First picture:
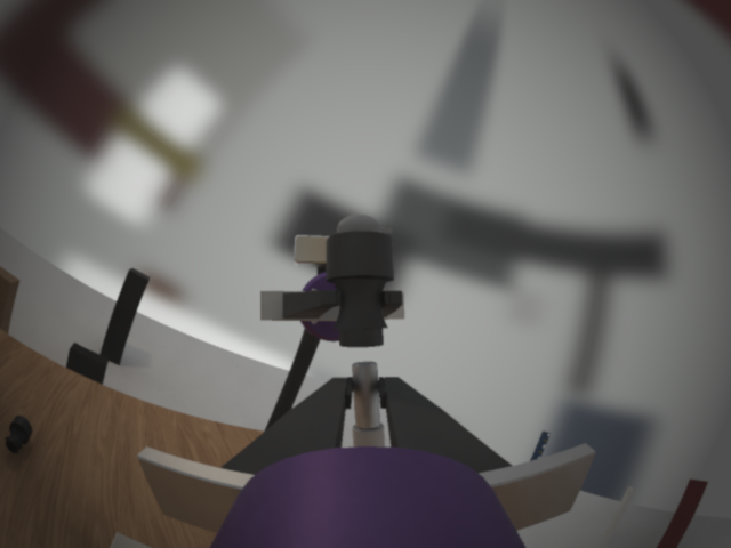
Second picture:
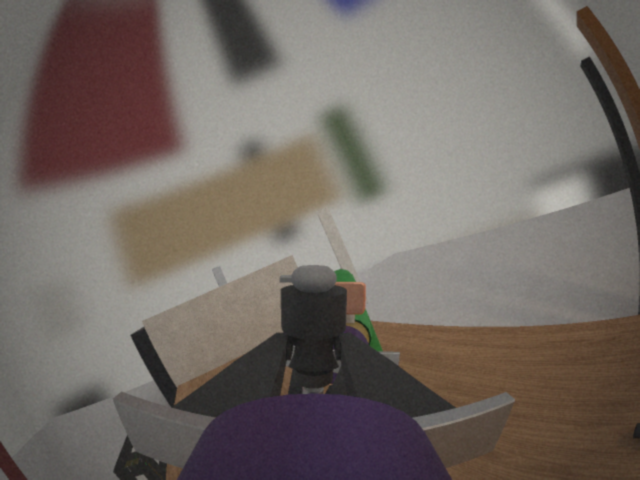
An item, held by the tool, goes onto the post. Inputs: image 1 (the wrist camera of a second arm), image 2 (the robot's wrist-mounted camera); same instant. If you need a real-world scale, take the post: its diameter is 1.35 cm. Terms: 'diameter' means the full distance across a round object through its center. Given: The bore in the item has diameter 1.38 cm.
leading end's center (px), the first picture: (361, 345)
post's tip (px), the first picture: (364, 362)
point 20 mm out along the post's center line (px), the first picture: (362, 325)
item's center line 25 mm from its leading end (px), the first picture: (360, 298)
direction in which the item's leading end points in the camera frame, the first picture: [0.02, 0.99, -0.16]
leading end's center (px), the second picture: (313, 378)
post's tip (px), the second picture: (312, 386)
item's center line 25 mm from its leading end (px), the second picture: (313, 342)
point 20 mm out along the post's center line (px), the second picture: (313, 361)
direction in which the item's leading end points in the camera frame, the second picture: [-0.01, 1.00, 0.01]
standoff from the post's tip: 9 mm
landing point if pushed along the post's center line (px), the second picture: (313, 389)
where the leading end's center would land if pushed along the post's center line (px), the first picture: (362, 362)
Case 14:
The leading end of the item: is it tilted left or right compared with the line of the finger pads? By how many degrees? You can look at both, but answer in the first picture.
0°
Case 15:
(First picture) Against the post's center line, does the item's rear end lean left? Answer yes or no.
no
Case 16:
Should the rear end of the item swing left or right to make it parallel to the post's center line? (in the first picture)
left
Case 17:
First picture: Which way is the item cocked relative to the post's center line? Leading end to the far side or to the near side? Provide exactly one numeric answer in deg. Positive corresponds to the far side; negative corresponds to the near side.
1
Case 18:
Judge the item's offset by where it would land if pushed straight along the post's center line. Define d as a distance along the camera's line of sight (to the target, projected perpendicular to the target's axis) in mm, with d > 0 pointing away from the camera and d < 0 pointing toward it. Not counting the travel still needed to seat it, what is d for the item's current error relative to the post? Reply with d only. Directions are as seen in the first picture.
3
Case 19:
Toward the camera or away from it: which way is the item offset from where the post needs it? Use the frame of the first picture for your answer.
Away
